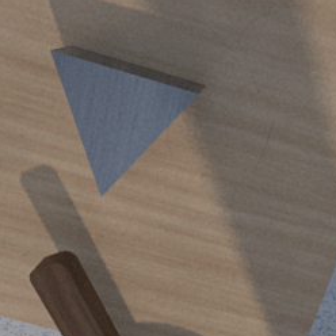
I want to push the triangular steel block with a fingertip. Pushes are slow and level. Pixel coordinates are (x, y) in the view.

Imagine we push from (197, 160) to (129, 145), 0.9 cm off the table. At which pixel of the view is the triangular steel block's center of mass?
(124, 110)

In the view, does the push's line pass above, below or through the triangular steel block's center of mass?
Below it

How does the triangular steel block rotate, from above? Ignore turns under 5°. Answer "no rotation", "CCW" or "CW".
CW
